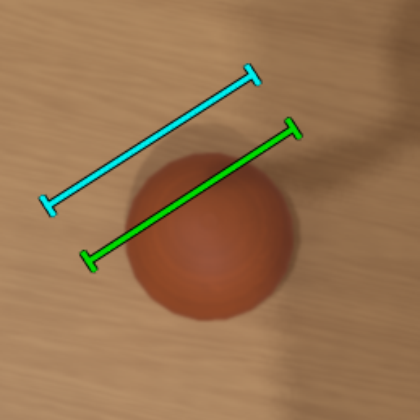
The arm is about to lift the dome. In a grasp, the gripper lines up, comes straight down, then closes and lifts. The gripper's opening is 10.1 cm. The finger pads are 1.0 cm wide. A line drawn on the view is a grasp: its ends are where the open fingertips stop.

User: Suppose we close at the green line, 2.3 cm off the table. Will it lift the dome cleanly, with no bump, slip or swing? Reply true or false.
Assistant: false
